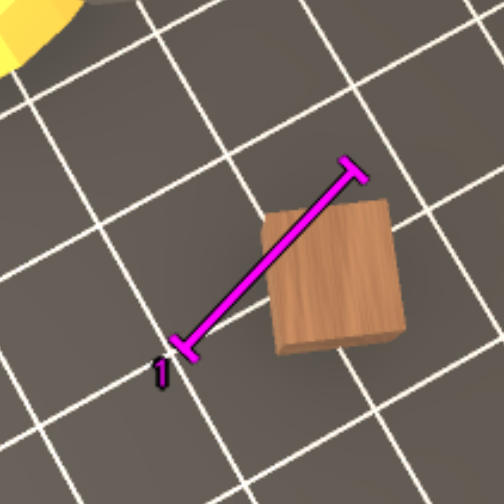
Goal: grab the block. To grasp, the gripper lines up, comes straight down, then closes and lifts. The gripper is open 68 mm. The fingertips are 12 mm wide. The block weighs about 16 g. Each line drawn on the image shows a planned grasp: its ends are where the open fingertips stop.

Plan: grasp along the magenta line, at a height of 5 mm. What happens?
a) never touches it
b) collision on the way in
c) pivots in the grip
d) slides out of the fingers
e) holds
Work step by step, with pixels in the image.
Open fingertips: (184, 348) and (353, 169)
Way in: clear.
The fingers overlap it by 20 mm from their tips.
They meet a corner or a slope.
That's too steep for friction to hold.
Answer: d
